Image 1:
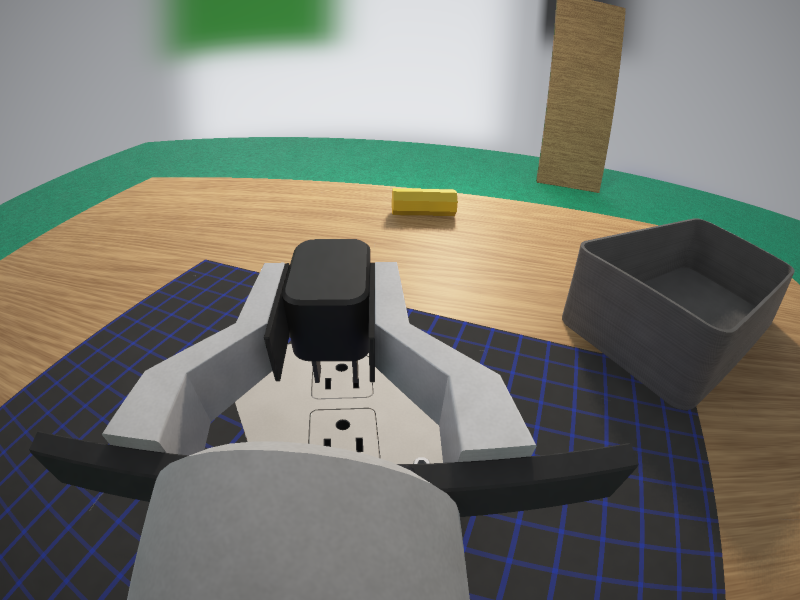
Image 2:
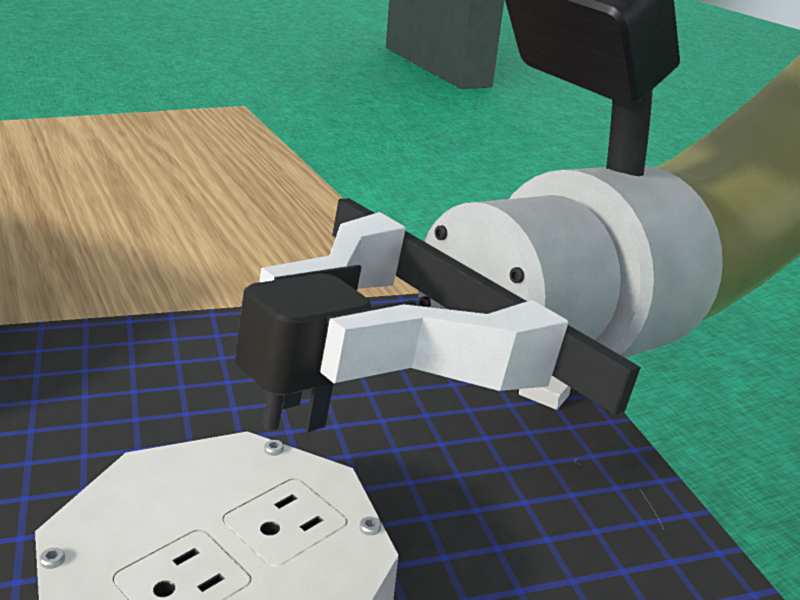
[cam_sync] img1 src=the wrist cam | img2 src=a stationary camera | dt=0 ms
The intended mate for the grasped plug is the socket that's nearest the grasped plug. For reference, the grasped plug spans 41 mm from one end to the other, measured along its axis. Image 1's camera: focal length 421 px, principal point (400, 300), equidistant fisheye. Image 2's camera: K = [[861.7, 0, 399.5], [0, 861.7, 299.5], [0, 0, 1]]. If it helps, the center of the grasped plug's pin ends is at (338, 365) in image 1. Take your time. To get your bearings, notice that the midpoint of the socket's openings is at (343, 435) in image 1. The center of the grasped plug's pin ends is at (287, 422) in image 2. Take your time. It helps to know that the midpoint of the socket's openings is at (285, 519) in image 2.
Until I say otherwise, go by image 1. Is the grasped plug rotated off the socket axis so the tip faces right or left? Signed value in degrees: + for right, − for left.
2

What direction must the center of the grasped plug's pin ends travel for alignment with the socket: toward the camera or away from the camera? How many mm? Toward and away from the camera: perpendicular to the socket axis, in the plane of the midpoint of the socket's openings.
Toward, 0.1 mm

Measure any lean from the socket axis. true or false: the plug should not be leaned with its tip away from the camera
true

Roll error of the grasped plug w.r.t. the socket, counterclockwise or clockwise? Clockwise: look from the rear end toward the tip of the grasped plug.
Clockwise

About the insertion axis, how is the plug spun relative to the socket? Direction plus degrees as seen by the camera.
CW 4°

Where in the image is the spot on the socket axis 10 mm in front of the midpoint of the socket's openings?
(341, 419)

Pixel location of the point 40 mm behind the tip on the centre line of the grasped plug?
(328, 269)

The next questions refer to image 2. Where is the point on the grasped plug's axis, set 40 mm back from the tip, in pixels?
(308, 297)

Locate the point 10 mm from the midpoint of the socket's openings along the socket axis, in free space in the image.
(286, 494)

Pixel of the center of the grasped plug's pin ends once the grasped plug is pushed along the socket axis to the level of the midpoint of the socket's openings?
(285, 519)

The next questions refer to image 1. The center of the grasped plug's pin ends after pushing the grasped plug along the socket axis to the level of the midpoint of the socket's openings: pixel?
(343, 435)

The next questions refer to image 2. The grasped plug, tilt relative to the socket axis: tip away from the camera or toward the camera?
Toward

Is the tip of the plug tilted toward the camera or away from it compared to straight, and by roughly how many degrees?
Toward the camera, 4°
